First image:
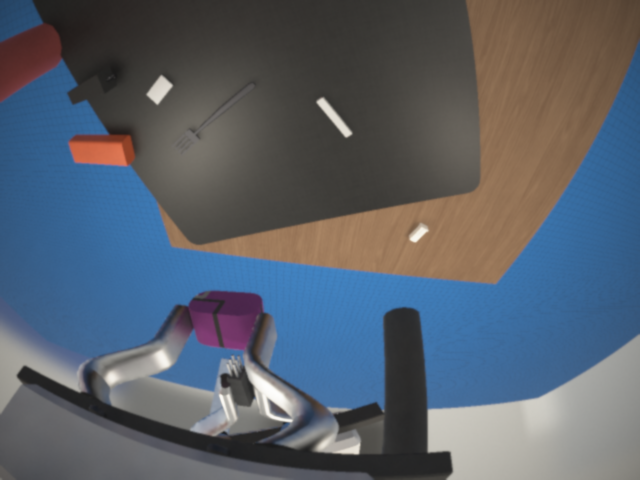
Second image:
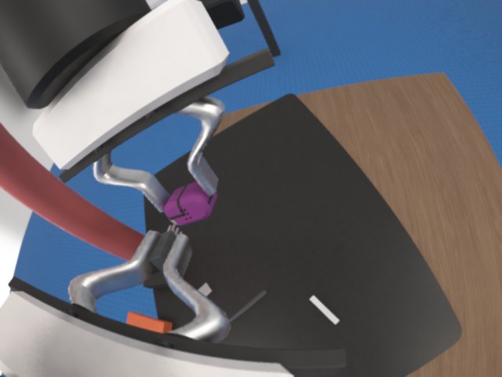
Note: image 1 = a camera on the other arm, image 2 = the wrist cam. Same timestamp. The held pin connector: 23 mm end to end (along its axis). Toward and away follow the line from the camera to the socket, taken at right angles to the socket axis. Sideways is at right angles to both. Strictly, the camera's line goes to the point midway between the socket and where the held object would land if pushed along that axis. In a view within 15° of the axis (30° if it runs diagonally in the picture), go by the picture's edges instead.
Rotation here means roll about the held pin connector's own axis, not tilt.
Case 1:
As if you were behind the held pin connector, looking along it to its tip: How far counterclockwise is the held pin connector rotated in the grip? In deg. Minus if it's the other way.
26
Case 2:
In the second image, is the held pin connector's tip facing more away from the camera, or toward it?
away
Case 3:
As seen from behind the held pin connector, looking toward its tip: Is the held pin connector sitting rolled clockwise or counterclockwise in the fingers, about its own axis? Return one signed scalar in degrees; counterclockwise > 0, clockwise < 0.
26
